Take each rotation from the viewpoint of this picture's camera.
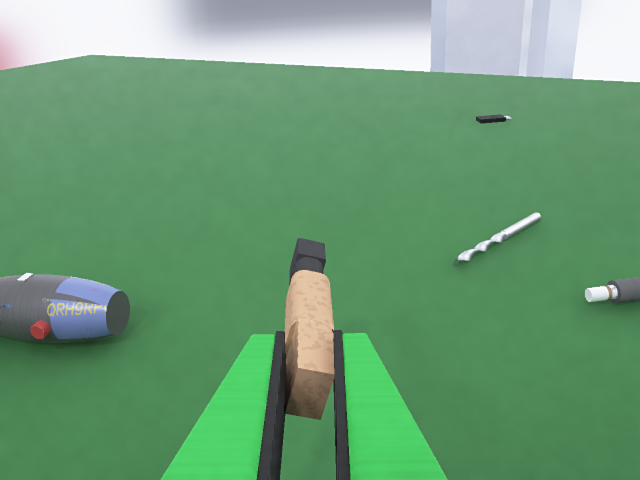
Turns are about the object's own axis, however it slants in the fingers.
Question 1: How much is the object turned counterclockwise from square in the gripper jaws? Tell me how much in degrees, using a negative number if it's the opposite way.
-15

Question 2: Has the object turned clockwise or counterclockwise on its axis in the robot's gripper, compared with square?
clockwise
